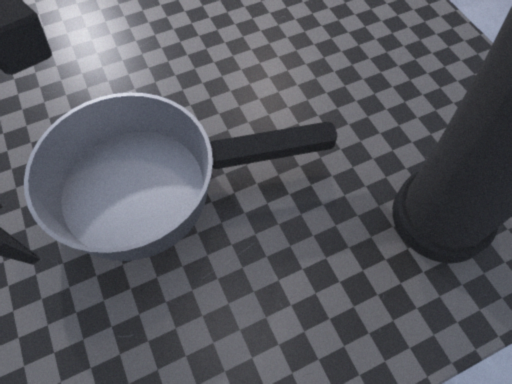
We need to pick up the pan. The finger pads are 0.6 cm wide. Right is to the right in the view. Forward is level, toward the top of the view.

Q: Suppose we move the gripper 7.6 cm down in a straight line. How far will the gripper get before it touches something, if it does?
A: About 6.8 cm
